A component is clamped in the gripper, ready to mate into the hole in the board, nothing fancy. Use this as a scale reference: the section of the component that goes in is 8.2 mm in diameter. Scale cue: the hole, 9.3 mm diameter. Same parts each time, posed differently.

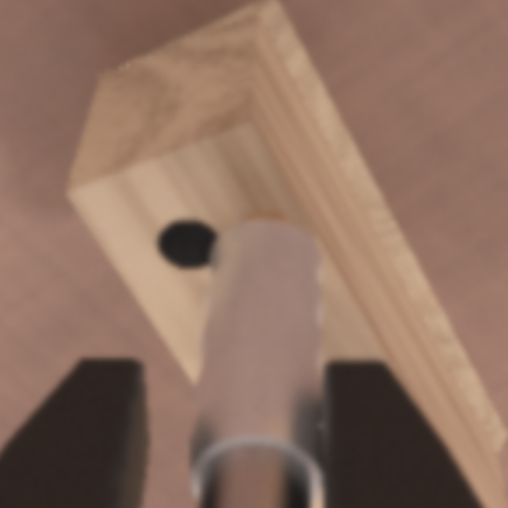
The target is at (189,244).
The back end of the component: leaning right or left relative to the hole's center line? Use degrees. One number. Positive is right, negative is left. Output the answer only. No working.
0
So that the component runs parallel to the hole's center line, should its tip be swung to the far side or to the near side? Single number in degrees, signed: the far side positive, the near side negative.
0
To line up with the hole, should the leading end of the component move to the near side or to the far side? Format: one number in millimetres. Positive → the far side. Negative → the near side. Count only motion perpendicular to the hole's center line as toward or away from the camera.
3.2
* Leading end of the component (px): (267,233)
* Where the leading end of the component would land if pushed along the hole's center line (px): (267,232)

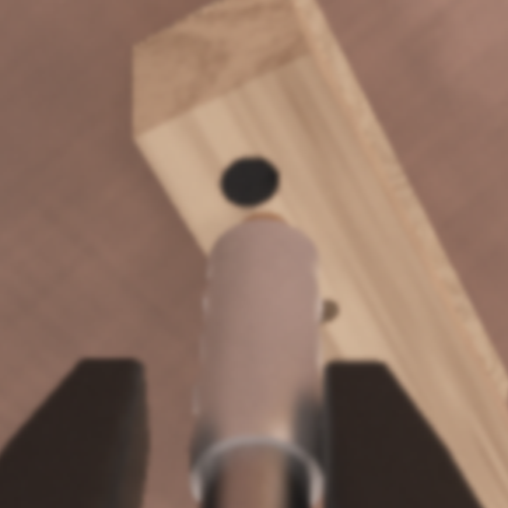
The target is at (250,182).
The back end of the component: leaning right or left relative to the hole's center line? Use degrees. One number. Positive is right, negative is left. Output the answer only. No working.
-9
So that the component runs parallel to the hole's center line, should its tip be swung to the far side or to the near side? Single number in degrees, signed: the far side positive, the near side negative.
3
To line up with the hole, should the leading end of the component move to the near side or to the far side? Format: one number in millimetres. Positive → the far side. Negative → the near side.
-1.1
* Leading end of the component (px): (265,234)
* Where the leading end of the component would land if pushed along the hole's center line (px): (255,187)

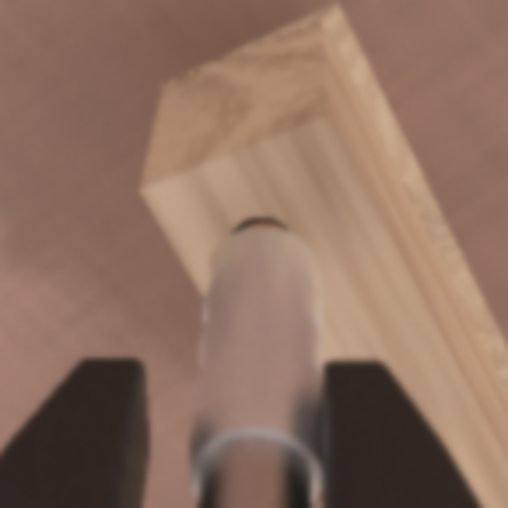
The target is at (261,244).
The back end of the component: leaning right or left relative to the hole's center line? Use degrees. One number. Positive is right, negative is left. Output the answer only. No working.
0
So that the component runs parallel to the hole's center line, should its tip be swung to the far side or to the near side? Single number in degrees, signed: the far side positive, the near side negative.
0
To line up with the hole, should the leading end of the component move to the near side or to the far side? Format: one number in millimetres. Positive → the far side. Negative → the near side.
0.0
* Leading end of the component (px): (264,245)
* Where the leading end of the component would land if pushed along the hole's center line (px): (264,245)

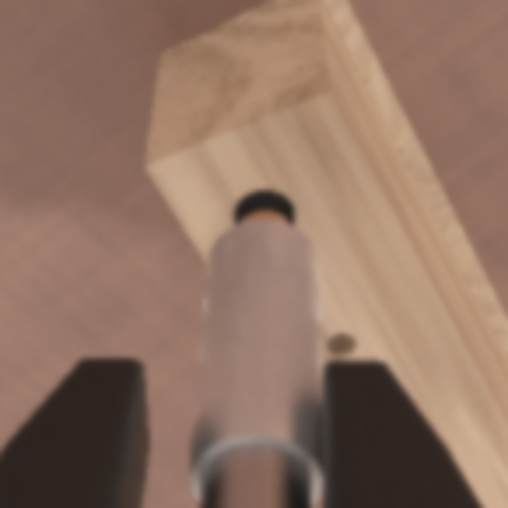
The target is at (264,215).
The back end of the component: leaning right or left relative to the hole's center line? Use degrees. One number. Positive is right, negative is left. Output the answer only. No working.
-2
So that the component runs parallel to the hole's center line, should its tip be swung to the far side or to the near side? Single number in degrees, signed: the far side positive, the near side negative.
0
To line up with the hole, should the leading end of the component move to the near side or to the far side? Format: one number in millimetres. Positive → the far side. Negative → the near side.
0.4
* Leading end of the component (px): (265,234)
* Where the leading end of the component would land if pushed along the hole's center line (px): (264,213)

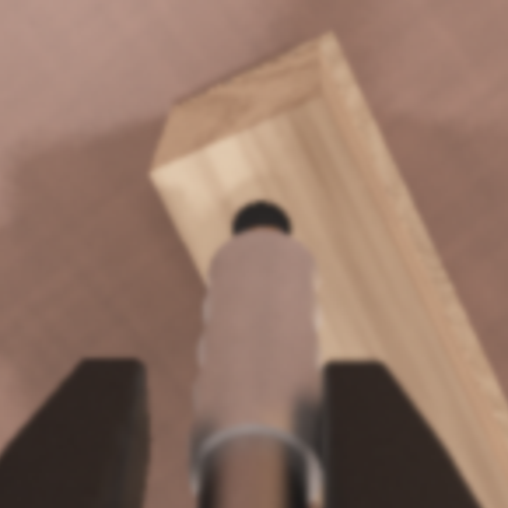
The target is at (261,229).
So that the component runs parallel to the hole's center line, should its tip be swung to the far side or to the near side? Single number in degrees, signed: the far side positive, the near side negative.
10
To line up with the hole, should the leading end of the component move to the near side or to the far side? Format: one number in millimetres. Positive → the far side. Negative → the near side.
1.6
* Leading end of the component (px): (264,250)
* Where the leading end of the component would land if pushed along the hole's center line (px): (266,219)

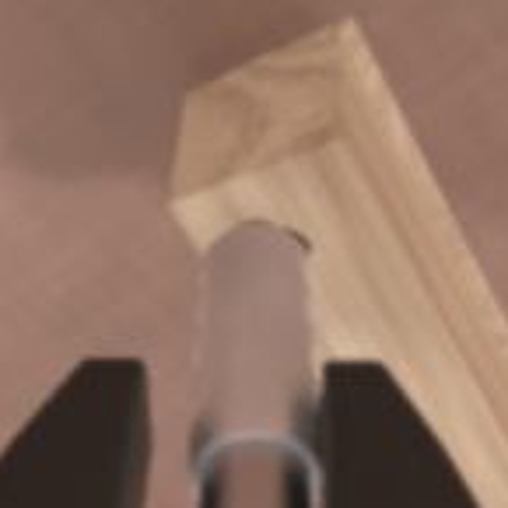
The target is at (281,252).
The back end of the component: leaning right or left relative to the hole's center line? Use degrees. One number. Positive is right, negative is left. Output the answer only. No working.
1
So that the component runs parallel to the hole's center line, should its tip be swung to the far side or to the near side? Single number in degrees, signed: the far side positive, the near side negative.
-2
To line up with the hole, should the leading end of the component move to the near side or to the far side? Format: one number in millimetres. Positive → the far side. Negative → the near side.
9.0
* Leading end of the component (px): (257,241)
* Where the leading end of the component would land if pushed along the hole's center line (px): (258,203)

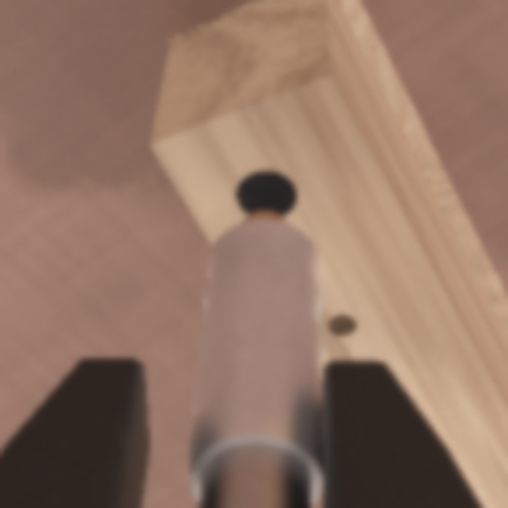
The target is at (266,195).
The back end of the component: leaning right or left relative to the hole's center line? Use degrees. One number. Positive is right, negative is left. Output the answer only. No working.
0
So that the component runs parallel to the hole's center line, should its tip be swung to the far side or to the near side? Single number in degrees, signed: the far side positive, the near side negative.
0
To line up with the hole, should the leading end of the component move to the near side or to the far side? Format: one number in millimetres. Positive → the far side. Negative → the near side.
0.0
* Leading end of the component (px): (265,234)
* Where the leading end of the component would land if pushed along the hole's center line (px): (266,195)

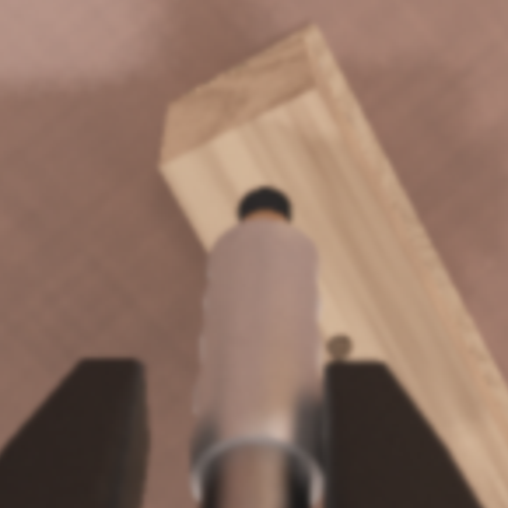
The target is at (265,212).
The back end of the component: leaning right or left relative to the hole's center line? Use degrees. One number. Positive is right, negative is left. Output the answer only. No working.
-4
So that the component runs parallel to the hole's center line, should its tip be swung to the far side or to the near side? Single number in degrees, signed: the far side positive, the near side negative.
13
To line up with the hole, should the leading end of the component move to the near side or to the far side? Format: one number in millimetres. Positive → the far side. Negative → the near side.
8.4
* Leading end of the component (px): (265,234)
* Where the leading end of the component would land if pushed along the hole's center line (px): (260,164)
